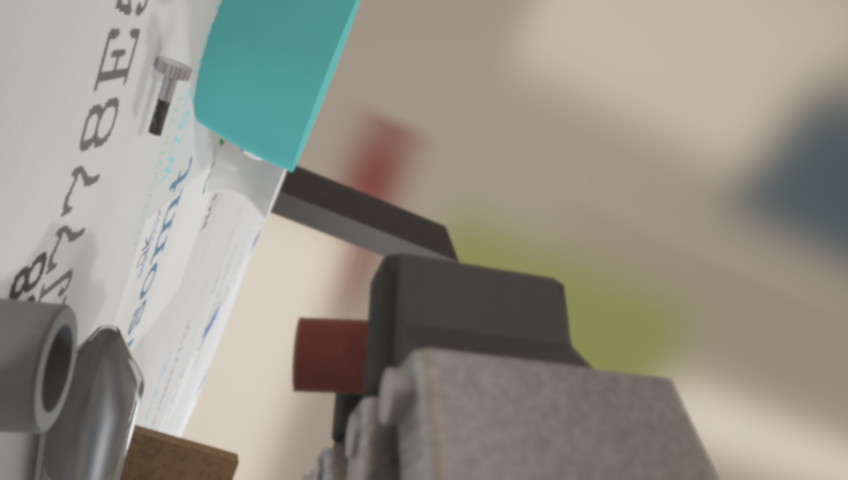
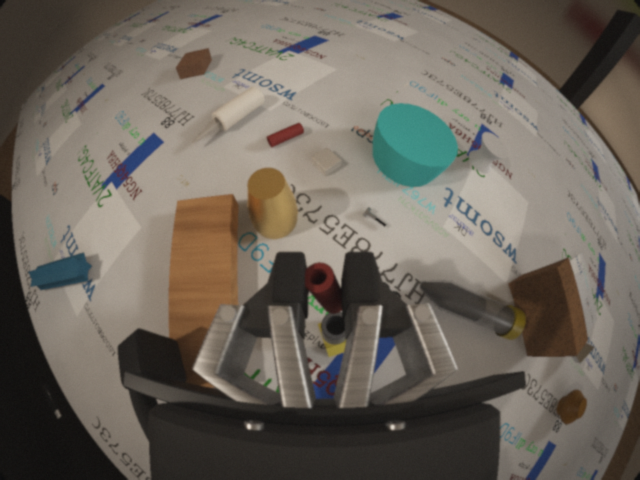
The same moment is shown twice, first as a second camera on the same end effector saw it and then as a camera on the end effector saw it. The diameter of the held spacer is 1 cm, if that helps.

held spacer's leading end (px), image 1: [297, 354]
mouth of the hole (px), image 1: [58, 367]
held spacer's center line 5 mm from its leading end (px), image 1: [334, 355]
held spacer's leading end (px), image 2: [333, 302]
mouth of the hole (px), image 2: [336, 325]
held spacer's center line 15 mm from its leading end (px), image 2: [326, 290]
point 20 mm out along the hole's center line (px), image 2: [338, 315]
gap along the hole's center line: 28.3 mm
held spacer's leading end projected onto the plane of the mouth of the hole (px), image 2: [332, 318]
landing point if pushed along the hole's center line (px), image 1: [62, 335]
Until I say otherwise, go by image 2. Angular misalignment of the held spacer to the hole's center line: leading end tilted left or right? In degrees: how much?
12° right
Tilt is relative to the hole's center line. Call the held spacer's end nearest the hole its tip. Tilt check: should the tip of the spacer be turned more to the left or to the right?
left
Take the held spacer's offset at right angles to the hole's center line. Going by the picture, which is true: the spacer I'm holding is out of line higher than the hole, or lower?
higher
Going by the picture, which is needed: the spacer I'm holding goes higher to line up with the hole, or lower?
lower
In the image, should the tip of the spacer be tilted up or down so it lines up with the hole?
down
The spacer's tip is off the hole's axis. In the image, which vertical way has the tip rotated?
Up
